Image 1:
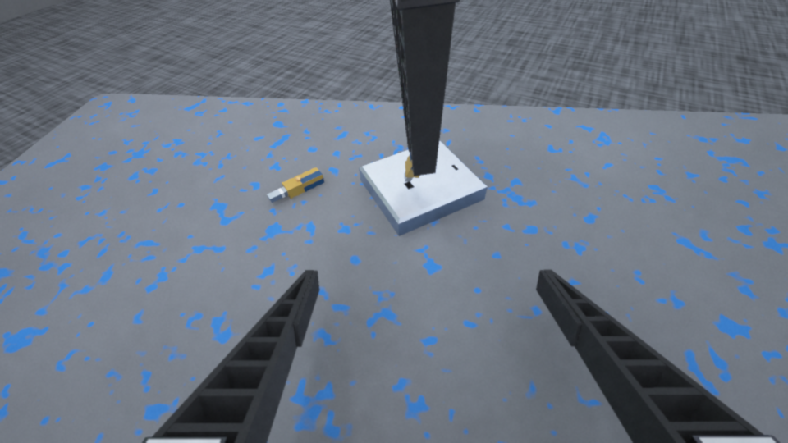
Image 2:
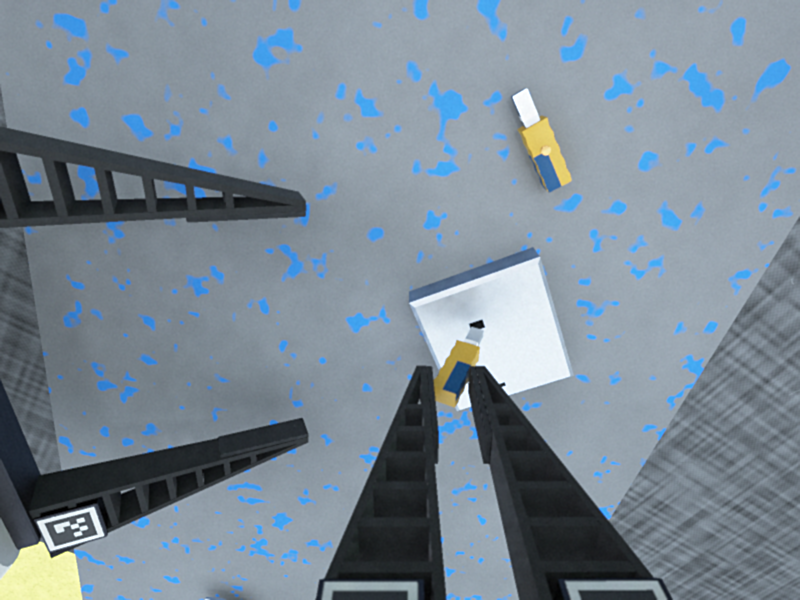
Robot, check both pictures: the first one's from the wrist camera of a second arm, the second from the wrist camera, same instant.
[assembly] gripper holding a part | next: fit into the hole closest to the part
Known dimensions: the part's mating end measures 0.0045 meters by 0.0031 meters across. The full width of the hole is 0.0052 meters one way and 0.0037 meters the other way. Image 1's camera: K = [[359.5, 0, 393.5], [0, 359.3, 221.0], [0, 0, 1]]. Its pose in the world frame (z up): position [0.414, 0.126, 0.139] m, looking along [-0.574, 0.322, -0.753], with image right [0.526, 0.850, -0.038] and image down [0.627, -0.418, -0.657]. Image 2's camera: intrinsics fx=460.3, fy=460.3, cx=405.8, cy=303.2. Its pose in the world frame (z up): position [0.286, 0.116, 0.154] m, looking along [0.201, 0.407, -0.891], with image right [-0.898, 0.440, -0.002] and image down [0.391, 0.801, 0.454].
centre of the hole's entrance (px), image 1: (409,185)
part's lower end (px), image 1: (407,177)
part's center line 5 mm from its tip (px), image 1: (409,173)
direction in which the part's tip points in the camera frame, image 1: [-0.20, 0.28, 0.94]
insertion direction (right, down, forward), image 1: [0.04, 0.66, 0.75]
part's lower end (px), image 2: (477,331)
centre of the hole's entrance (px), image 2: (477,325)
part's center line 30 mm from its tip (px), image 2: (444,393)
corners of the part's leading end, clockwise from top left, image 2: (471,326), (484,330), (483,336), (470,333)
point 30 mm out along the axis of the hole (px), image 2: (490,375)
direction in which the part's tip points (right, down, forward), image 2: [0.43, -0.57, 0.70]
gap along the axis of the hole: 0.6 cm
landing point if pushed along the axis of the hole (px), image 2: (475,323)
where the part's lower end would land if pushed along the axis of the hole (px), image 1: (407,186)
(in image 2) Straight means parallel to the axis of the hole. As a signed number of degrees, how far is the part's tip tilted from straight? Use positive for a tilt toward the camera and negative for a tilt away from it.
+4°
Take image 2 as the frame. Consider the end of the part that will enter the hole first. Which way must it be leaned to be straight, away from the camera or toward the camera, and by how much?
Away from the camera, 4°
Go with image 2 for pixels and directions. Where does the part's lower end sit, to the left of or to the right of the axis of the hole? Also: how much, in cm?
0.0 cm
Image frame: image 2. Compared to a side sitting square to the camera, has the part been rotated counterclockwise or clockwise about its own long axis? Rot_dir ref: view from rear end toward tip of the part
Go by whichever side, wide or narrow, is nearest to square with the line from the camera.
counterclockwise
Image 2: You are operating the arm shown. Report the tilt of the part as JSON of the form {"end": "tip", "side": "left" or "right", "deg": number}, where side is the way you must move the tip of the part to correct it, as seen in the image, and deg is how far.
{"end": "tip", "side": "left", "deg": 28}
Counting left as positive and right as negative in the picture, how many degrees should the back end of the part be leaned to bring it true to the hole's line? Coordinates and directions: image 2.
-28°
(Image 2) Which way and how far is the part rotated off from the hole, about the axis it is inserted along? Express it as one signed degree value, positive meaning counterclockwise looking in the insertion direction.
-23°
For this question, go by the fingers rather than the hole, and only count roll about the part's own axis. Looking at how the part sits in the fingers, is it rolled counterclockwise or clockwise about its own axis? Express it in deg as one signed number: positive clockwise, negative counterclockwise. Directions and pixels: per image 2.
-1
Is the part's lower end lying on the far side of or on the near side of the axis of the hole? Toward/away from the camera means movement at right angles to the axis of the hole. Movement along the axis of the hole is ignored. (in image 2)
near side
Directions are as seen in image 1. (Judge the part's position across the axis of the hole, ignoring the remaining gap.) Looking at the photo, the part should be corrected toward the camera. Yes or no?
No
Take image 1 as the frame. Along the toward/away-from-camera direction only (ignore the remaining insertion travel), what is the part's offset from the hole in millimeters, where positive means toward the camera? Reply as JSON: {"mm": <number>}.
{"mm": 1}
